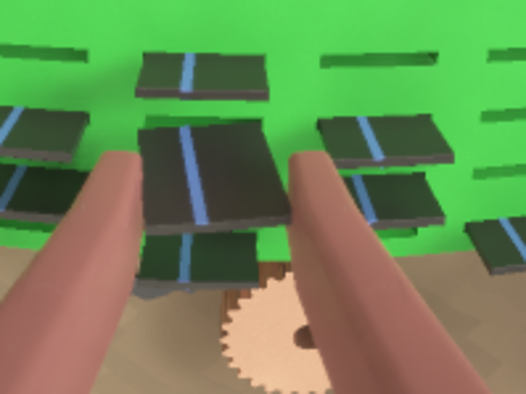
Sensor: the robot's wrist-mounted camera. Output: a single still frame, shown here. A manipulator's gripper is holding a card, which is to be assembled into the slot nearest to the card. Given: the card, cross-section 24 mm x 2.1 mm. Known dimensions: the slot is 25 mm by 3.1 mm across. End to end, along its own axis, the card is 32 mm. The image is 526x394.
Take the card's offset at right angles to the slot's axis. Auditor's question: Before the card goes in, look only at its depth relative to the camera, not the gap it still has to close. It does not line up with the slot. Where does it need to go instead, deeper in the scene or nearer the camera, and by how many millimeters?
Deeper in the scene, 2.6 mm
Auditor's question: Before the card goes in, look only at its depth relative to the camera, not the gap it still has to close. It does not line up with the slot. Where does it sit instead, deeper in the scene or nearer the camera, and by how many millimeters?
Nearer the camera, 2.6 mm
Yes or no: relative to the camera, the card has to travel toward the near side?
No
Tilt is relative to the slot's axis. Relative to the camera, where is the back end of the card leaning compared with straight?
Away from the camera
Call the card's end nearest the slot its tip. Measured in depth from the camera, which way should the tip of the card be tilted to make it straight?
Away from the camera
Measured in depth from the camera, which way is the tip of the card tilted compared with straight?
Toward the camera
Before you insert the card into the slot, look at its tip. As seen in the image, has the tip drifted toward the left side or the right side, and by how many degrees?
The left side, 8 degrees
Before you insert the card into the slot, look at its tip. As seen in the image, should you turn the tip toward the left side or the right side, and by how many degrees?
The right side, 8 degrees
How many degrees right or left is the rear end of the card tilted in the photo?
8° right.
